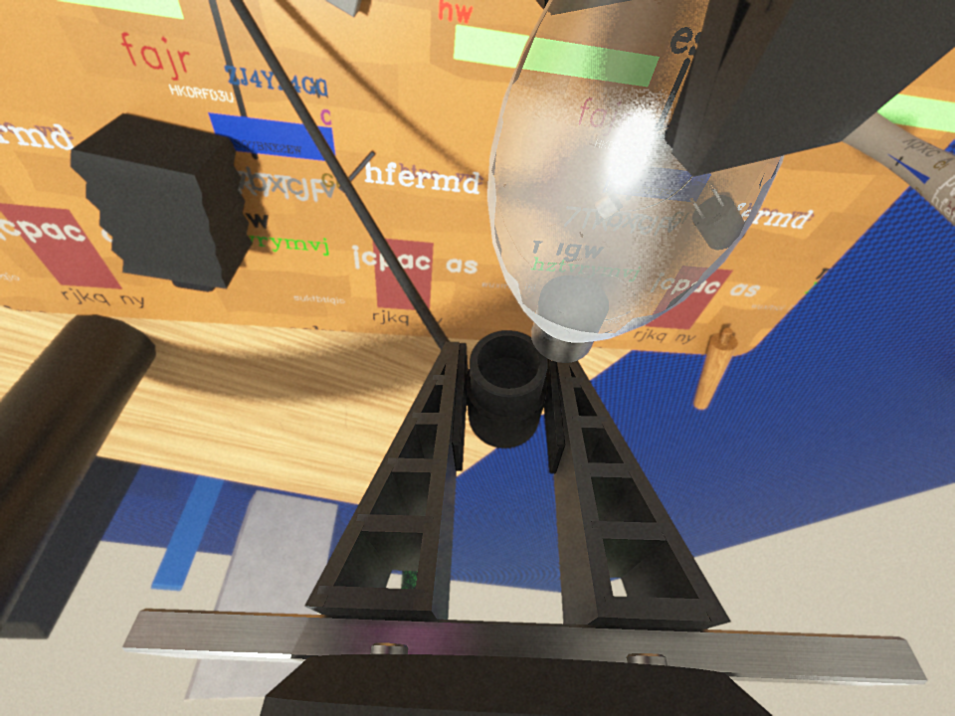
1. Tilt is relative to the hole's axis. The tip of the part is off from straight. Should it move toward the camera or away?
away
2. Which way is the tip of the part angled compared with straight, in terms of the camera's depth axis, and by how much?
Toward the camera, 3°
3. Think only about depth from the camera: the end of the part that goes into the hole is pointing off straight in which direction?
Toward the camera
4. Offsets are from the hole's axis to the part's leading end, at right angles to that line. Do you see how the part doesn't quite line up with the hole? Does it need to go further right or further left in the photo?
It needs to go further left.
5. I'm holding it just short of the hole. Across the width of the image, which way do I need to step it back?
To the left.
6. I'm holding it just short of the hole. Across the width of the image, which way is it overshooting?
To the right.
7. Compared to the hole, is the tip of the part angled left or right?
Left.
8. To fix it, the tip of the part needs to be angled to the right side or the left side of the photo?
It needs to be angled to the right side.
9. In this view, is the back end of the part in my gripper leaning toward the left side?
No
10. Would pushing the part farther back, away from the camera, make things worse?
Yes
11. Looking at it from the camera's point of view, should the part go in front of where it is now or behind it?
front
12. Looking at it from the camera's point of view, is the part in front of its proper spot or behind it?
behind
